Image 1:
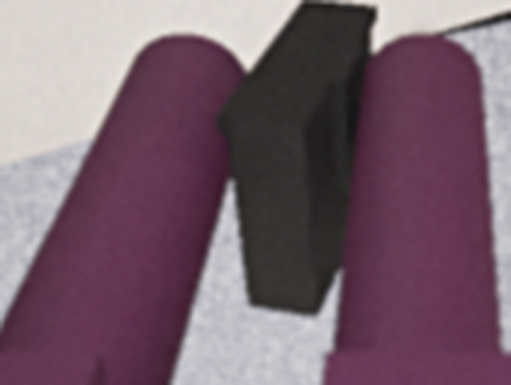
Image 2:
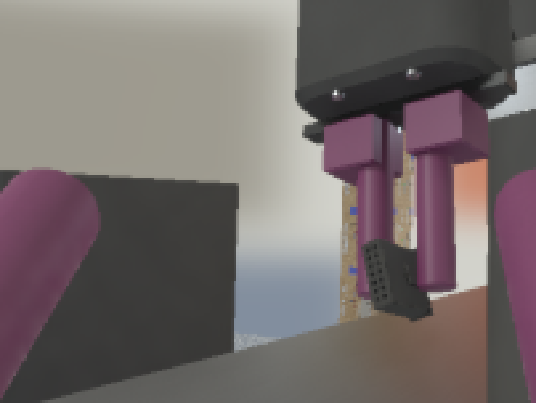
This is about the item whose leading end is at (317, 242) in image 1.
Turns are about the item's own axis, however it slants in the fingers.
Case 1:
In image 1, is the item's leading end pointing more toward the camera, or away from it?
away

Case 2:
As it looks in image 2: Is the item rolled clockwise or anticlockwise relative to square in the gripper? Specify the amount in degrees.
anticlockwise, 13.2°

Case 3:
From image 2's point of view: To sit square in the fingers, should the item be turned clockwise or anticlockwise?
clockwise

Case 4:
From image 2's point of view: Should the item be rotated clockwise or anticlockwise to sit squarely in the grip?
clockwise

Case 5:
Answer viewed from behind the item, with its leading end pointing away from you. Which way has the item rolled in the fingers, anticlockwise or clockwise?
clockwise
